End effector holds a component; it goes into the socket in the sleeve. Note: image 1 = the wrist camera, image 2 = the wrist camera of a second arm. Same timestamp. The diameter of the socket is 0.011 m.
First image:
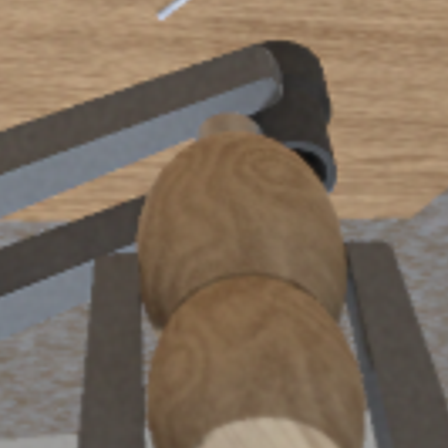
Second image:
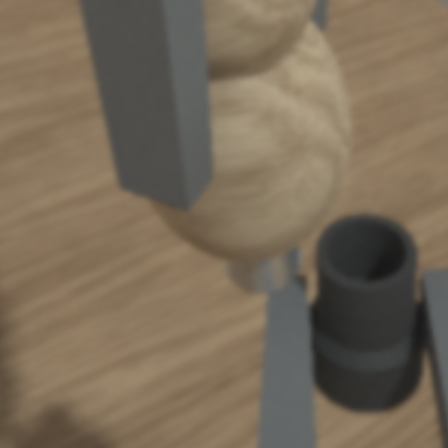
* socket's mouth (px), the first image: (291, 175)
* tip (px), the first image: (228, 138)
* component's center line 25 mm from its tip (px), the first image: (241, 264)
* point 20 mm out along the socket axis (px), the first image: (311, 281)
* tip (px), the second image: (264, 265)
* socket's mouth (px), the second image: (366, 250)
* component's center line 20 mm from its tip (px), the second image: (242, 145)
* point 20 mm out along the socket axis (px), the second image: (366, 134)
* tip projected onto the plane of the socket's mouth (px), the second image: (265, 278)
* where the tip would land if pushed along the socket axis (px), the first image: (226, 127)

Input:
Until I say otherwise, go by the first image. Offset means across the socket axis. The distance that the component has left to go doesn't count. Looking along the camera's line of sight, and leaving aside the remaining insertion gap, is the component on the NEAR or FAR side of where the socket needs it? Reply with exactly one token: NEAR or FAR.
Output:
NEAR

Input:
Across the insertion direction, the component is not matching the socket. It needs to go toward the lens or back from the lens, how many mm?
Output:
Back from the lens, 11.6 mm.

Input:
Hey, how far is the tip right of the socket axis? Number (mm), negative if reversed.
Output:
-8.6

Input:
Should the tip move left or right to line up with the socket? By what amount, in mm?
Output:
8.6 mm right

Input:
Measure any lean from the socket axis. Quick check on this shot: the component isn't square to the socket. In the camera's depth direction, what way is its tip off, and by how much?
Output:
Away from the camera, 5°

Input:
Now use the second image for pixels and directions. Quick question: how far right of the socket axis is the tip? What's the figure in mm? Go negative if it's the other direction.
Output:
-13.6

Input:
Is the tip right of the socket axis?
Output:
no
